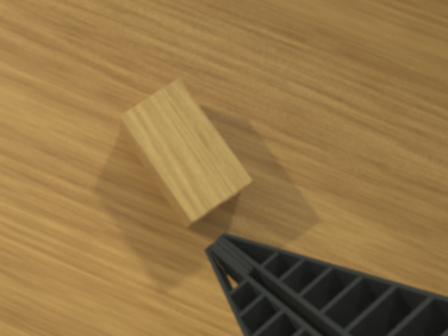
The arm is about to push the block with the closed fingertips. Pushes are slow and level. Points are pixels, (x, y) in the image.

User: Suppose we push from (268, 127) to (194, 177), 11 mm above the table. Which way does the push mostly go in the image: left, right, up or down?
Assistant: left

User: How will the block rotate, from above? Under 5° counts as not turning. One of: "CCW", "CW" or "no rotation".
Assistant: CW
